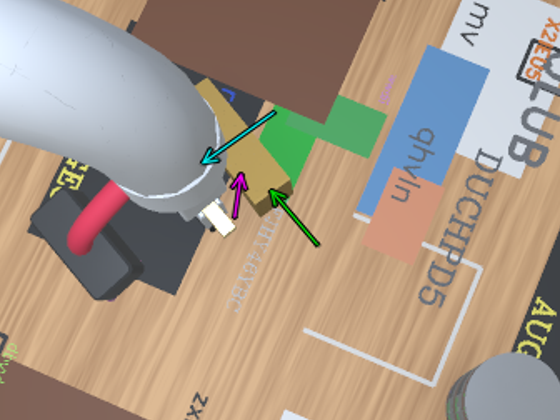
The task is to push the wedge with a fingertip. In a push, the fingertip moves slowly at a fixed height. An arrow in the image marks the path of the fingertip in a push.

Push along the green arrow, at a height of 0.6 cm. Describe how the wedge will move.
It slides along with almost no turn.
